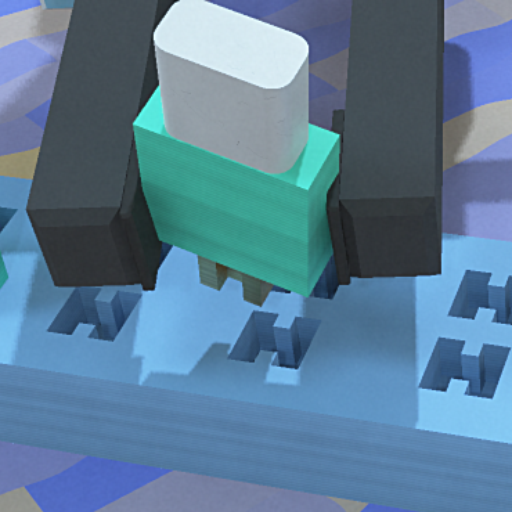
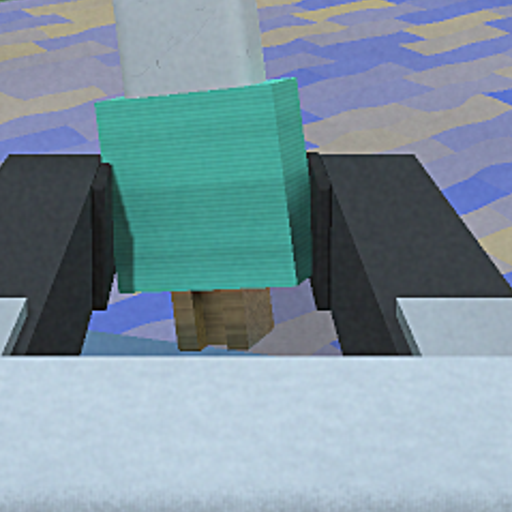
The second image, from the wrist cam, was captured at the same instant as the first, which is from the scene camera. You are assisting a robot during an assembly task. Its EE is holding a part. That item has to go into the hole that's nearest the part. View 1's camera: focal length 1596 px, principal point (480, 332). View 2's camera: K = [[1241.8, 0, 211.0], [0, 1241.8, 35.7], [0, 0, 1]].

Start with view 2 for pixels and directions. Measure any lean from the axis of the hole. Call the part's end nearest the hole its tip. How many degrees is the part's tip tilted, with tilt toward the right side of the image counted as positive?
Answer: 7.5°

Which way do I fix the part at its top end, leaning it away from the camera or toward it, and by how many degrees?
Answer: Toward the camera, 16.2°

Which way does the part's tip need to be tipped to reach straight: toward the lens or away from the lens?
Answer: Away from the lens, by 16.2°.

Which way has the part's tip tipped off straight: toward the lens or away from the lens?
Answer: Toward the lens, by 16.2°.

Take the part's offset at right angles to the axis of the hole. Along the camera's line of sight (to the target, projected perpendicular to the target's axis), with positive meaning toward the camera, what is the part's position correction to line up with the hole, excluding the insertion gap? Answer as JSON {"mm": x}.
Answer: {"mm": -2.7}

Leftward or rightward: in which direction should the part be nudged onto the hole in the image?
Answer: Leftward
